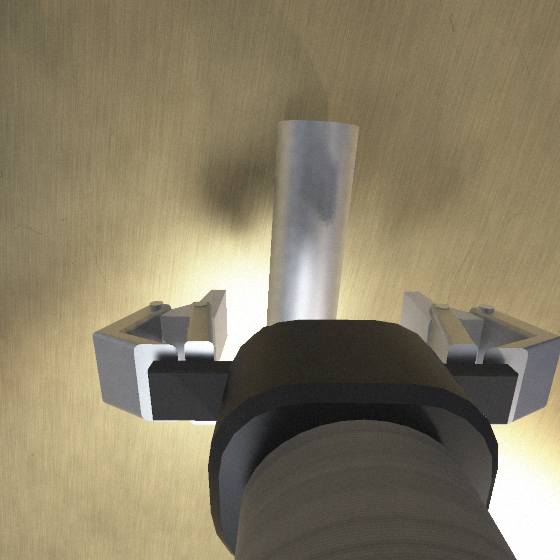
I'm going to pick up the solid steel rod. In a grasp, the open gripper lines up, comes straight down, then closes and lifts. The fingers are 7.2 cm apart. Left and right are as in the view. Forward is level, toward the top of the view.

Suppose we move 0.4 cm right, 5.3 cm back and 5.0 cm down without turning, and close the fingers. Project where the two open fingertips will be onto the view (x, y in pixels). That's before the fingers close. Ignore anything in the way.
(250, 364) and (374, 366)

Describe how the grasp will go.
It swings in the fingers, since they grip too far from its center of mass.
